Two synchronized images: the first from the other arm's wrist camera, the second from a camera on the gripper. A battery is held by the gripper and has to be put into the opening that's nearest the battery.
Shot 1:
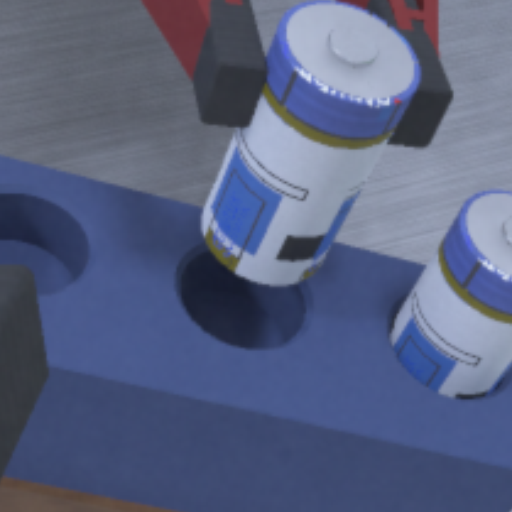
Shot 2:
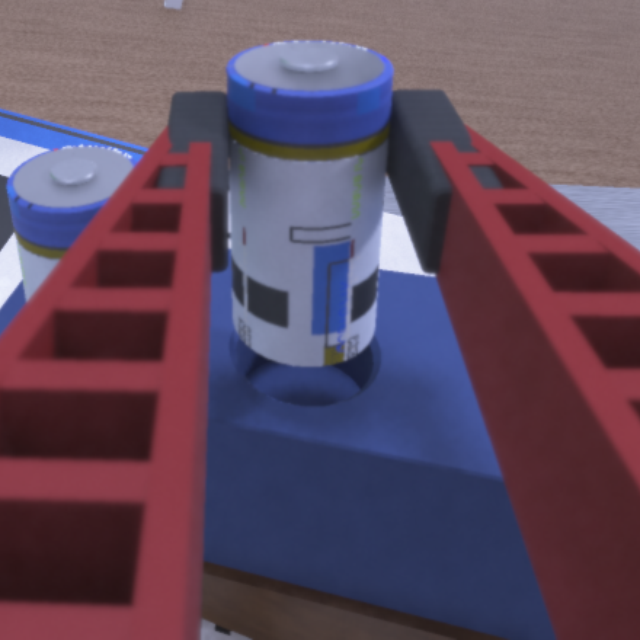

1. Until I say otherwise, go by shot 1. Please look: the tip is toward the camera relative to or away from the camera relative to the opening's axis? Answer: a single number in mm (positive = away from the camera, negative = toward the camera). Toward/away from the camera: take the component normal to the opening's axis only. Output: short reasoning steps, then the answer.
Shot 1: tip at (263, 235), opening at (245, 292)
Shot 2: tip at (302, 318), opening at (304, 347)
Let g be the gap along the axis, d the offset away from shot 1's camera, and s the offset to the right in shot 1
s ≈ -1.3 mm
In shot 1 it looks 12.0 mm out along the axis: 0.69 g + 0.73 d = 12.0
In shot 2 it looks 5.1 mm out along the axis: 0.73 g - 0.65 d + 0.22 s = 5.1
Solving: g = 12.0 mm, d = 5.1 mm
So: +5.1

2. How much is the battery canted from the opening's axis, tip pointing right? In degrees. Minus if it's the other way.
-1

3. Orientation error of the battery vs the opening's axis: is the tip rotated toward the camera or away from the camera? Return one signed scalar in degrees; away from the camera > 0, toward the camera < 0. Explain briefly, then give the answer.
Tip at (263, 235)
50 mm back along its center line: (351, 49)
If it were straight, that would be at (346, 41)
The difference has a component of 5.4 px toward the camera
At about 3.33 px/mm, that's 5.4 / 3.33 = 1.6 mm
Its tail end leans asin(1.6 / 50) = 2° that way, so its tip points away from the camera
So: +2
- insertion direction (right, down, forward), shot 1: [-0.31, 0.62, 0.72]
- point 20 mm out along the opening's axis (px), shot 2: (307, 266)
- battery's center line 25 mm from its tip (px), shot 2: (305, 201)
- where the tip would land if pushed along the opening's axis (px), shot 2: (300, 366)
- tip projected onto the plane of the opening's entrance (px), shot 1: (246, 273)
